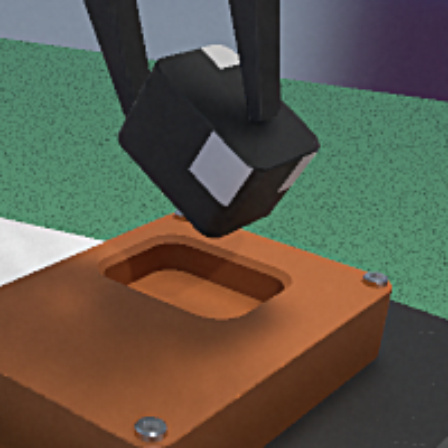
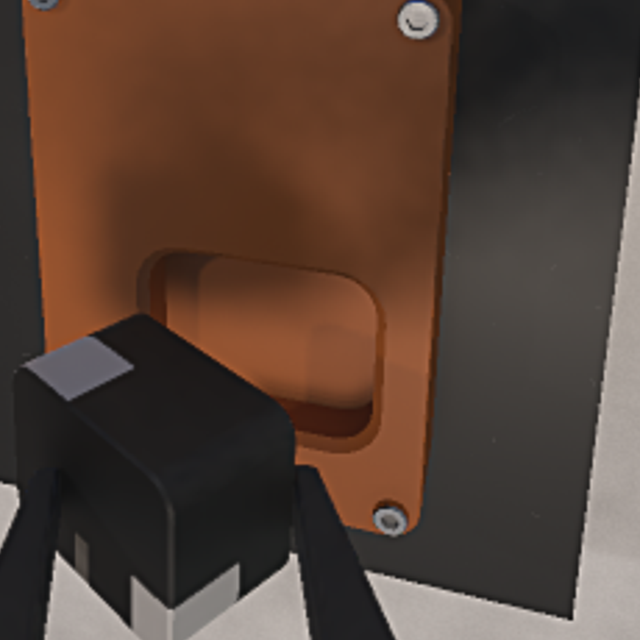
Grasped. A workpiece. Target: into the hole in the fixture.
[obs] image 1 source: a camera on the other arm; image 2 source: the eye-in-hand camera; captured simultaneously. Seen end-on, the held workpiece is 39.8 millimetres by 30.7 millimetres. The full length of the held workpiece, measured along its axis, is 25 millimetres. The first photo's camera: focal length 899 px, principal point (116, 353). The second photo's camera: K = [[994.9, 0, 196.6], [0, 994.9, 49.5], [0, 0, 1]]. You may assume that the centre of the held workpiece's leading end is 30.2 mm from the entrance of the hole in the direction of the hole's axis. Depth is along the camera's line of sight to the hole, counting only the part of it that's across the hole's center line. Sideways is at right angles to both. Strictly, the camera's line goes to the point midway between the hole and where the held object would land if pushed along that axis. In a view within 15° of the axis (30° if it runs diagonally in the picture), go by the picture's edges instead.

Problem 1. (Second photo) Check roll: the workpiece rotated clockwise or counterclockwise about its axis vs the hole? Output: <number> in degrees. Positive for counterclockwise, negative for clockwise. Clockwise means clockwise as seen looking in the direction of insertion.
-1

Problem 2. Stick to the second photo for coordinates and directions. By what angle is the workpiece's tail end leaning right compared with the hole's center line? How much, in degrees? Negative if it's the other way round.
-28

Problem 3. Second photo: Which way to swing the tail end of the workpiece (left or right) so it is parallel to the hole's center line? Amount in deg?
28° right

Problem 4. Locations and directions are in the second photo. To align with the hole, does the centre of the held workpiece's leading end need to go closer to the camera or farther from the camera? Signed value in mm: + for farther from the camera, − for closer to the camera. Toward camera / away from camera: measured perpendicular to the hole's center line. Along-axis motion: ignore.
4
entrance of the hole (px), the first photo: (194, 272)
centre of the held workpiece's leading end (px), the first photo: (194, 174)
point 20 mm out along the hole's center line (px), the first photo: (199, 206)
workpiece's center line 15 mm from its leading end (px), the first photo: (221, 133)
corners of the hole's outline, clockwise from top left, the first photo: (92, 267), (170, 232), (295, 277), (222, 321)
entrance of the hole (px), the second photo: (256, 351)
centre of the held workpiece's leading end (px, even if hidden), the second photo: (207, 432)
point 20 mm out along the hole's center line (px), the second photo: (226, 415)
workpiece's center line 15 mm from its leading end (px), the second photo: (136, 473)
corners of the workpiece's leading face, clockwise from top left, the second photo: (134, 305), (297, 414), (288, 574), (134, 446)
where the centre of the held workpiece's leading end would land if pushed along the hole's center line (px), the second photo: (254, 332)
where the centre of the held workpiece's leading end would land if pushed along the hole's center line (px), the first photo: (186, 277)
